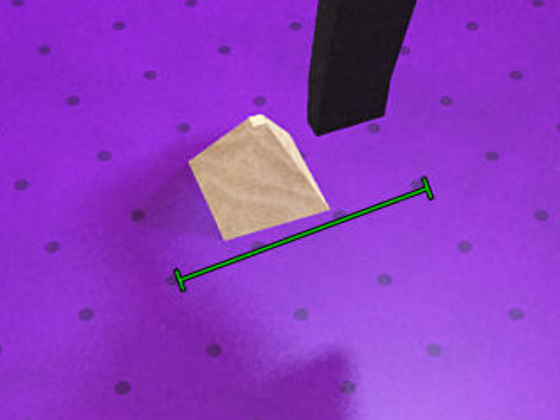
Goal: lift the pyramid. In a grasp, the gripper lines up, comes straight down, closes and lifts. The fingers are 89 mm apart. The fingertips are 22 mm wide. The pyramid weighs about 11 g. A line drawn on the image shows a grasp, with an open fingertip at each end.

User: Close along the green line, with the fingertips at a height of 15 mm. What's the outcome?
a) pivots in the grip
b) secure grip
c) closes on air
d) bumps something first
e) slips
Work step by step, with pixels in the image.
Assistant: Open fingertips: [179, 280] and [427, 188]
Way in: clear.
Between the pads: nothing. They close 14 mm to the side of it.
Answer: c
